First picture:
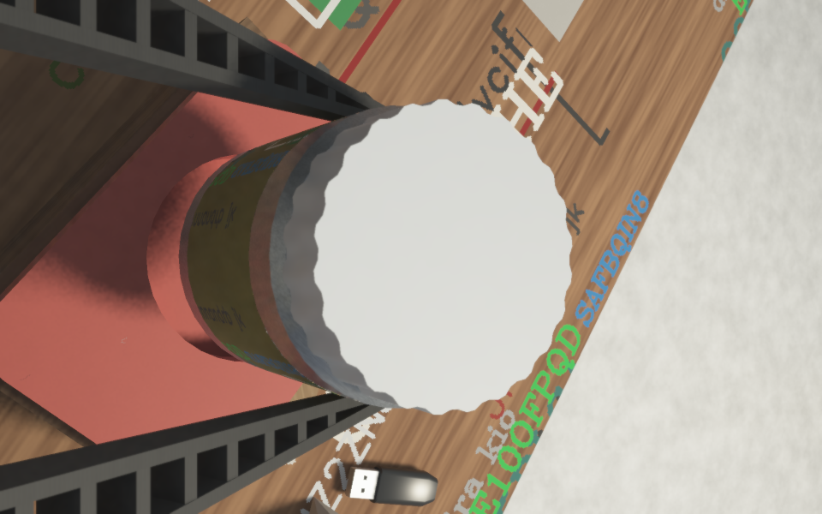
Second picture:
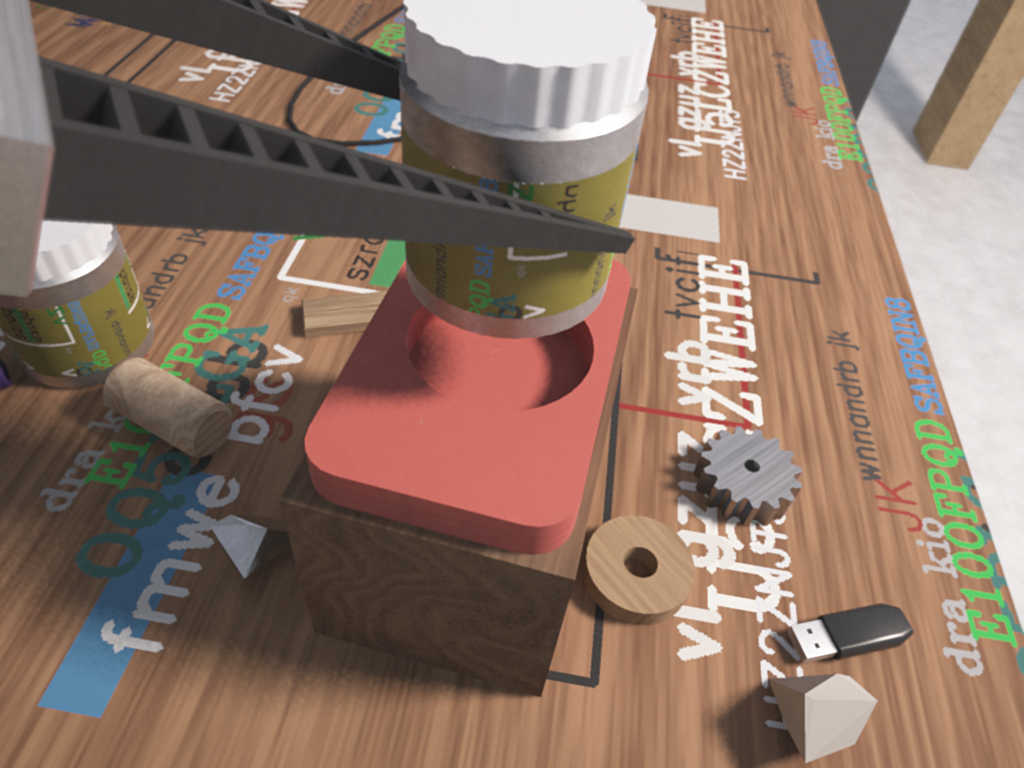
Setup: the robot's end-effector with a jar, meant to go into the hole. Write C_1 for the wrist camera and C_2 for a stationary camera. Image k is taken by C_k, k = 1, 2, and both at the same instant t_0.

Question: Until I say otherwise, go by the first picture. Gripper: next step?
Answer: It's lined up and straight, so guide it straight in.
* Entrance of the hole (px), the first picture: [253, 257]
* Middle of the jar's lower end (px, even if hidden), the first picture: [289, 257]
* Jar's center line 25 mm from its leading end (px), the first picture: [336, 257]
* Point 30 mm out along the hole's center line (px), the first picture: [298, 258]
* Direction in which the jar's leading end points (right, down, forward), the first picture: [-0.53, 0.00, 0.85]
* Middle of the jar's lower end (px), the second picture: [506, 274]
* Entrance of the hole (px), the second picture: [501, 339]
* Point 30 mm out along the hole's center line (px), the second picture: [508, 259]
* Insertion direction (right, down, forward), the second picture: [-0.08, 0.67, 0.74]
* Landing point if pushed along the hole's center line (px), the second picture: [500, 339]
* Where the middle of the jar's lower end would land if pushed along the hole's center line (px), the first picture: [253, 257]
